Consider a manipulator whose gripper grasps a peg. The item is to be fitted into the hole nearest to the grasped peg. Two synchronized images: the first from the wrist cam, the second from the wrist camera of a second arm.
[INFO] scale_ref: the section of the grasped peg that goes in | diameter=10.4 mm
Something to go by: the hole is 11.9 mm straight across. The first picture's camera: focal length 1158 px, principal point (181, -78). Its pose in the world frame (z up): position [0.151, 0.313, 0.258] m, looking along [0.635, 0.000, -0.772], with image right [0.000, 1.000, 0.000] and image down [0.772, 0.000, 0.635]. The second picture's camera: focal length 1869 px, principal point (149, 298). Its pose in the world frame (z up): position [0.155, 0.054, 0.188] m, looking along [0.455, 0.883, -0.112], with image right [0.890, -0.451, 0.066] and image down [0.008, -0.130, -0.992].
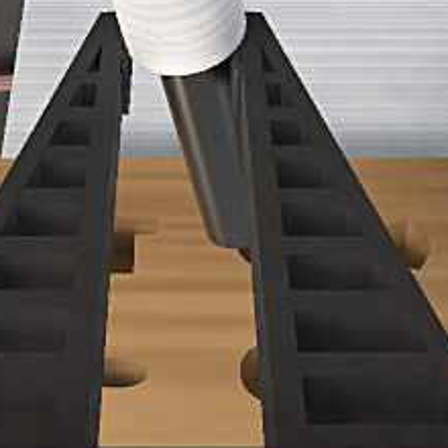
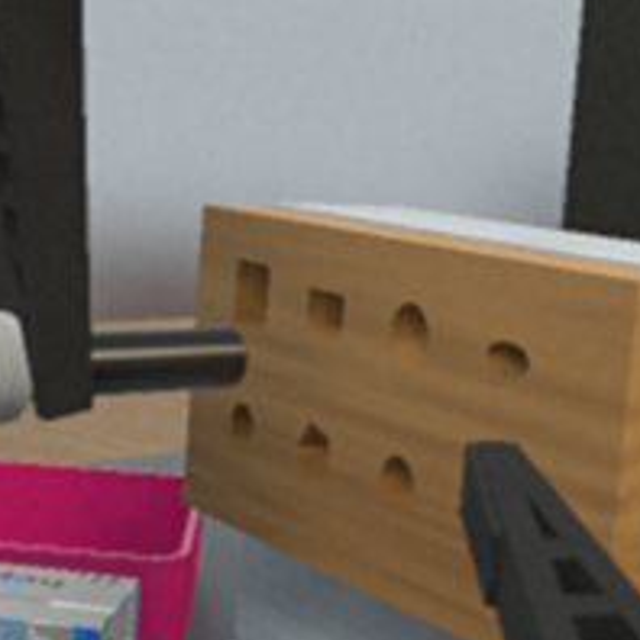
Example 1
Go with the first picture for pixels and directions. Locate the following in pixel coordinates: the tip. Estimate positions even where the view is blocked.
(236, 226)
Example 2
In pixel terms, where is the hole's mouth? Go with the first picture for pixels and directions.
(271, 372)
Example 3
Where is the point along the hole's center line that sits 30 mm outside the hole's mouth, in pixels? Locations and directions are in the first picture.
(280, 278)
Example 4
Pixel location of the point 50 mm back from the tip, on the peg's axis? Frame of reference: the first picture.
(179, 8)
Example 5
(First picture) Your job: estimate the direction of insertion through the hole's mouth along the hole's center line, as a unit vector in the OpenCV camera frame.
[0.00, 0.77, 0.64]
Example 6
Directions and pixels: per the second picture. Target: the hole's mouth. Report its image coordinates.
(409, 334)
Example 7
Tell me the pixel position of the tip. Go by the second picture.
(233, 357)
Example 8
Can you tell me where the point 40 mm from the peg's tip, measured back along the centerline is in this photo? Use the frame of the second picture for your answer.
(34, 366)
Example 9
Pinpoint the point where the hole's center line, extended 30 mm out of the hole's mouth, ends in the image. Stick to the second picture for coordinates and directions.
(265, 334)
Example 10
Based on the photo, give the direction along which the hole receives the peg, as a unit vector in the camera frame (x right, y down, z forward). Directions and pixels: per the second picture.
[0.89, 0.01, 0.46]
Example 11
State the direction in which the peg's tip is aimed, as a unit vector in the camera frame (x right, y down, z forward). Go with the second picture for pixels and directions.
[0.79, -0.02, 0.61]
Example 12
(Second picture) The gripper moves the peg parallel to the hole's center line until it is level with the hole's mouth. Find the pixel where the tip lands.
(432, 355)
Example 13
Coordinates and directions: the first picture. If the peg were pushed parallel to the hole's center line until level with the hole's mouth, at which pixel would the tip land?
(230, 358)
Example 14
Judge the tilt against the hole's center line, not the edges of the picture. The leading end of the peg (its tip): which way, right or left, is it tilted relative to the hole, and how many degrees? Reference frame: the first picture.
Right, 10.6°
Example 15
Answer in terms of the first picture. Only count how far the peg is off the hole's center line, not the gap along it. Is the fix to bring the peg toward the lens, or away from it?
Toward the lens, 1.8 mm.
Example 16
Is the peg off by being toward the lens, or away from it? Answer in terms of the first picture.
Away from the lens, 1.8 mm.
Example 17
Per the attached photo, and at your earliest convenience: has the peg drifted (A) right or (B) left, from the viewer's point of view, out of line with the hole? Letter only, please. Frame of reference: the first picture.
B
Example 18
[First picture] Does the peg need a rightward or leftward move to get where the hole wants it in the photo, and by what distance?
Rightward, 7.9 mm
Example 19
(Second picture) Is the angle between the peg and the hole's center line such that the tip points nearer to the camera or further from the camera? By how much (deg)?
further, 10.5°
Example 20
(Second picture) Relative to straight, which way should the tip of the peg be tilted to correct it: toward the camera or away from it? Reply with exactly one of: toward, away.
toward
